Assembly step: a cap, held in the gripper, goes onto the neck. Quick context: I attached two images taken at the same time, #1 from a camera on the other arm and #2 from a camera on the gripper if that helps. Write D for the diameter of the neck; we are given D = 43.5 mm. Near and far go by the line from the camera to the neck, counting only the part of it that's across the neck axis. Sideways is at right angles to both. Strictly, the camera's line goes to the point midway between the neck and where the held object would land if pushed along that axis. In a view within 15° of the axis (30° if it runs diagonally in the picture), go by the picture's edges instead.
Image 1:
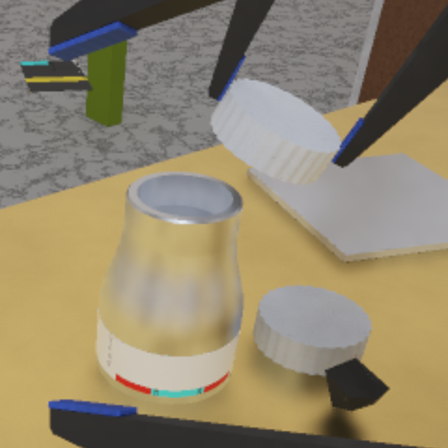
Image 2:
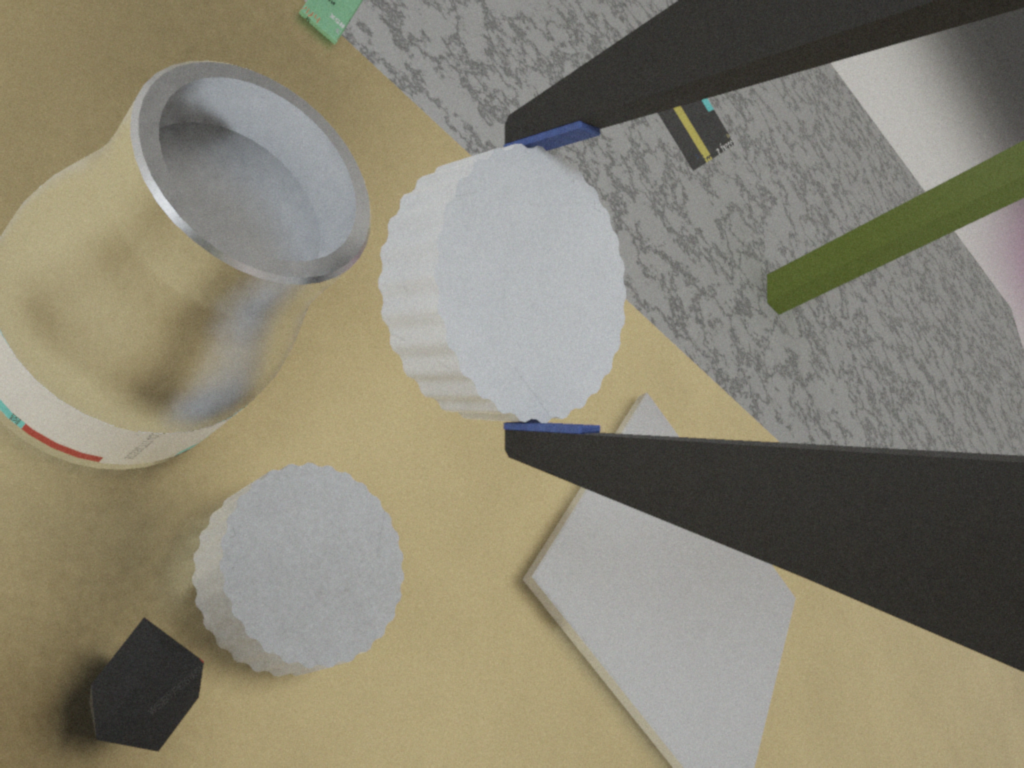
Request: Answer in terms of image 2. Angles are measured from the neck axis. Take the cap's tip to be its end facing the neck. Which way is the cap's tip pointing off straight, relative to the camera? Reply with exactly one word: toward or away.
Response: away

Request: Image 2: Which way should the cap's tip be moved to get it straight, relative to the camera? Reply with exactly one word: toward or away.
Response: toward

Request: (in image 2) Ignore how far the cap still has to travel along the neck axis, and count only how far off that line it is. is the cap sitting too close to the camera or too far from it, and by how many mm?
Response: too far from the camera, 12.0 mm

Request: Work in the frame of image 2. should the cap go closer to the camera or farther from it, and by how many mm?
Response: closer to the camera, 12.0 mm

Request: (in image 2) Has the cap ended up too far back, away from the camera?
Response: Yes

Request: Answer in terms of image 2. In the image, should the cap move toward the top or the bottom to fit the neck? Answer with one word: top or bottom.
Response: top

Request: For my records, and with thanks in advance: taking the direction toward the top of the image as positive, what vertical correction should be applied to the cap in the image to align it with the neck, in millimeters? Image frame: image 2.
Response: +41.4 mm

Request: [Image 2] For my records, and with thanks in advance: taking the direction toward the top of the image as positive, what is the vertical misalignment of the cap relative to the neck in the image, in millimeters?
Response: -41.4 mm

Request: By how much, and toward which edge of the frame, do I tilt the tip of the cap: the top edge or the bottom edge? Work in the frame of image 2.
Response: 16° toward the bottom edge

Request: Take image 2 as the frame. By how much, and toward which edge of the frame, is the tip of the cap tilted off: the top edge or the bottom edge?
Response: 16° toward the top edge
